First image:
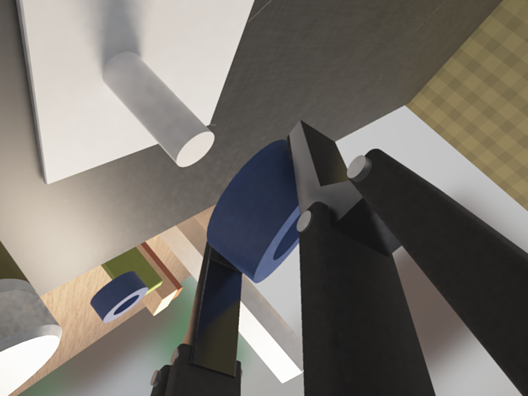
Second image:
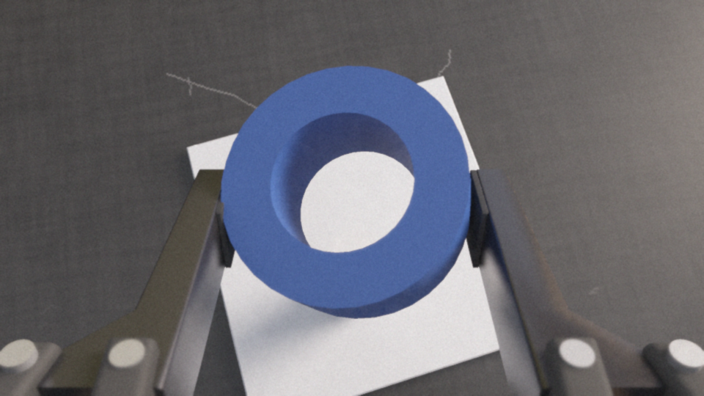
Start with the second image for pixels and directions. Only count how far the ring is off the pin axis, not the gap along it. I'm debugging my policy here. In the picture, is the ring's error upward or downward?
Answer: Upward
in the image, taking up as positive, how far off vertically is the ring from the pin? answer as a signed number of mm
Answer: +7 mm
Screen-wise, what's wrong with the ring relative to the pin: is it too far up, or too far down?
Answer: It's too far up on the screen.
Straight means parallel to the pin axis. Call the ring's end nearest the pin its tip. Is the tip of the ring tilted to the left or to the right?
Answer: The tip is tilted to the right.
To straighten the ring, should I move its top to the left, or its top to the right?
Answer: Top to the right
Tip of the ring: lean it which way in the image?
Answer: Left
